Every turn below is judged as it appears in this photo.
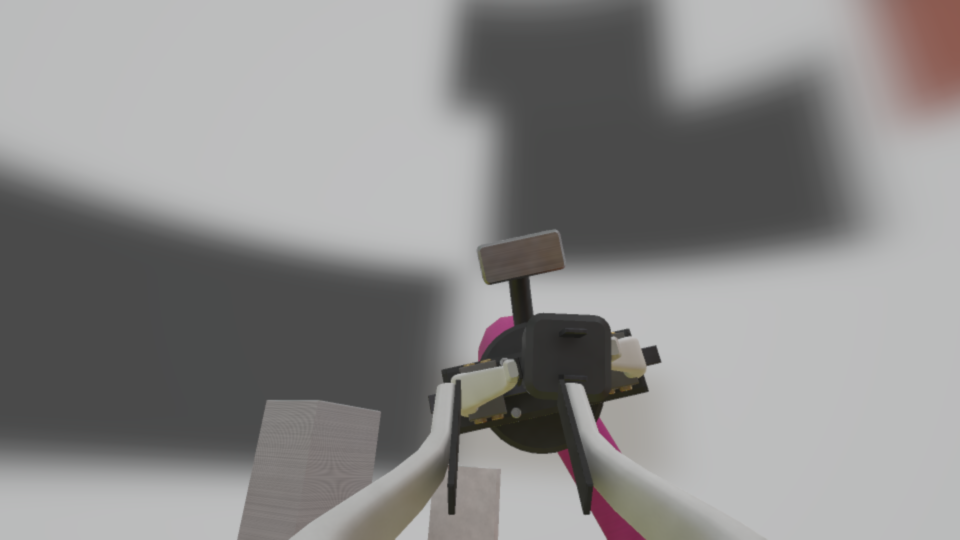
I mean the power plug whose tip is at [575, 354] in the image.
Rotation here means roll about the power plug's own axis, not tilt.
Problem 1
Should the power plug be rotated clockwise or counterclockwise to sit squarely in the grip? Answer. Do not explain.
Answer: Counterclockwise
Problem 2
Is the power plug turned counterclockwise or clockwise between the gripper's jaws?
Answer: Clockwise
